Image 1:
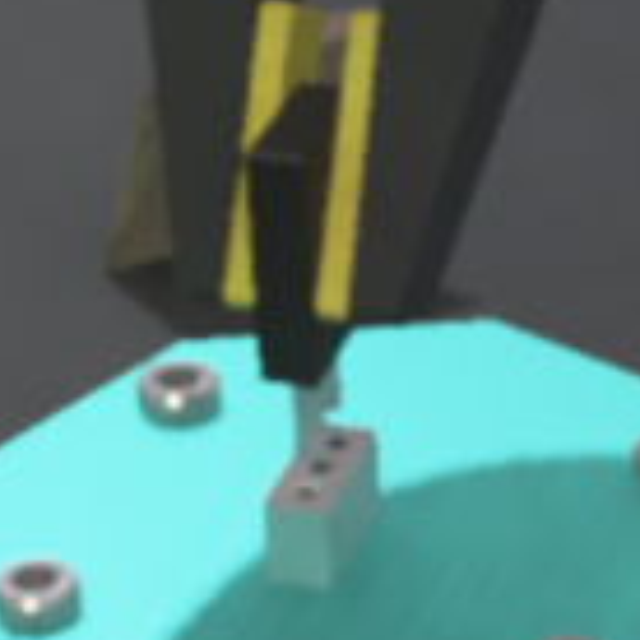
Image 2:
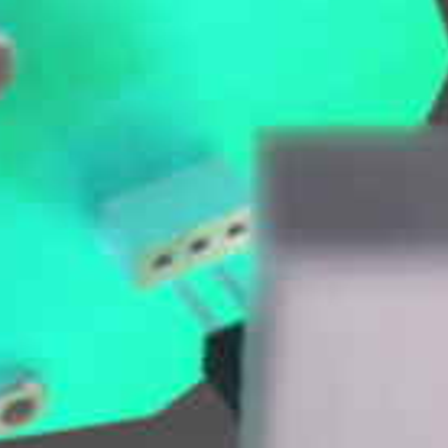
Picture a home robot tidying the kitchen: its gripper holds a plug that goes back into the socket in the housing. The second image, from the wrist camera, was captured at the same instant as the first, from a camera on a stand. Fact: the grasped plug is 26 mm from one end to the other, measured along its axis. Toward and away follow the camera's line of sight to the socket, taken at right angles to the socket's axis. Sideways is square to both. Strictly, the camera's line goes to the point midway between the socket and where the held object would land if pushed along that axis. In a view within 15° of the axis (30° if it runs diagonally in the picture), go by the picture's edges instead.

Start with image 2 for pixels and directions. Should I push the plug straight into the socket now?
Yes. It's lined up and straight, so guide it straight in.

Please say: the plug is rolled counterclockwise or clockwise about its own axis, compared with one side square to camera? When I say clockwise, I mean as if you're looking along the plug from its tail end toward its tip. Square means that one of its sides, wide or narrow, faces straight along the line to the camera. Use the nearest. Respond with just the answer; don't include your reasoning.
clockwise

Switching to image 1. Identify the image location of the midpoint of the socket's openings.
[320, 465]

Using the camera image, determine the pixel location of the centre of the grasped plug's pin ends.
[318, 433]

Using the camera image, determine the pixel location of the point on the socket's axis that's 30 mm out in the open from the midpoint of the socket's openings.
[300, 99]

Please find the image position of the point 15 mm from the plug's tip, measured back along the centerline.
[308, 252]

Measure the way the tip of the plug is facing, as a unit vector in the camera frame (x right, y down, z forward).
[0.05, 0.91, 0.42]

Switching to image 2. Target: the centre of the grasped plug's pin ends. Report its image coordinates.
[217, 268]

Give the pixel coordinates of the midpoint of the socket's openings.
[200, 247]

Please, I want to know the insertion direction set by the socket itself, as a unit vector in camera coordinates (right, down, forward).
[-0.50, -0.48, 0.72]

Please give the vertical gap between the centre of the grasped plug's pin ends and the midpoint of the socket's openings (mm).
2.7 mm

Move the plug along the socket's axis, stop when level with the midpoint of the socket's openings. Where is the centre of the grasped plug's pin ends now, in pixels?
[200, 247]

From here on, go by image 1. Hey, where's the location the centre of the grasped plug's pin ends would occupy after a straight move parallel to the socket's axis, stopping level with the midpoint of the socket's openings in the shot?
[320, 465]
